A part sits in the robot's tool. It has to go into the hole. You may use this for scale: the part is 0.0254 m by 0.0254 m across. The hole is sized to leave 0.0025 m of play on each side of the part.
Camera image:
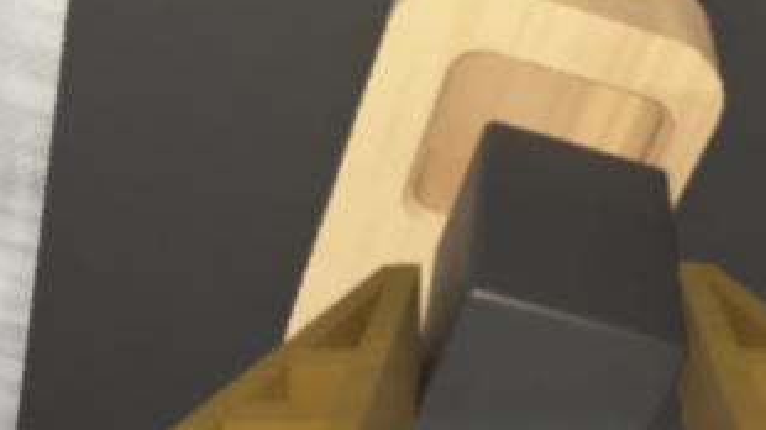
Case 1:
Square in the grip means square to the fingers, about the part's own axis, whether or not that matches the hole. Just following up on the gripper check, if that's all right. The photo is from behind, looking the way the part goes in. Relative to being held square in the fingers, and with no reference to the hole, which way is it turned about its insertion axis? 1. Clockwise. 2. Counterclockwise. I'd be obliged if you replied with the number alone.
1
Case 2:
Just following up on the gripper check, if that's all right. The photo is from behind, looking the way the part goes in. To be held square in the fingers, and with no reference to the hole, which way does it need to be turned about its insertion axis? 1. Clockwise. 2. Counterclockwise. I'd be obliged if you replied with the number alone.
2
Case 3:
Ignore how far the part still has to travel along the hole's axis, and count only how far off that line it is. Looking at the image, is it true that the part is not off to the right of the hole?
No
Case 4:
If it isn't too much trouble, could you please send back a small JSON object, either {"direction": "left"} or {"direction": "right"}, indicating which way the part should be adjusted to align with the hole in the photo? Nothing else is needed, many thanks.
{"direction": "left"}
